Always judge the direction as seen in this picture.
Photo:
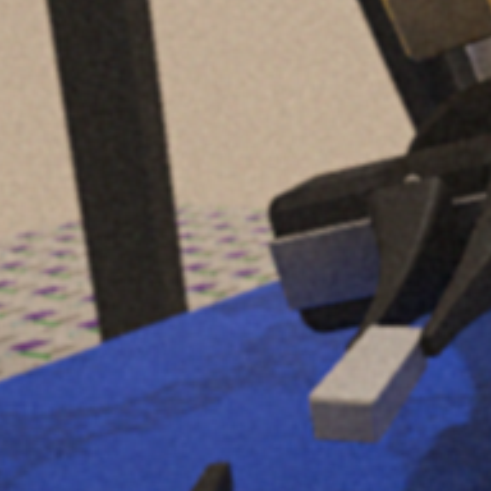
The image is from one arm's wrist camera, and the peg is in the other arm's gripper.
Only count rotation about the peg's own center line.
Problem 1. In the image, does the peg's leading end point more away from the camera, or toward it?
Toward
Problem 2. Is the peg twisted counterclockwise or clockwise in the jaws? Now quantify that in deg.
Clockwise, 13°
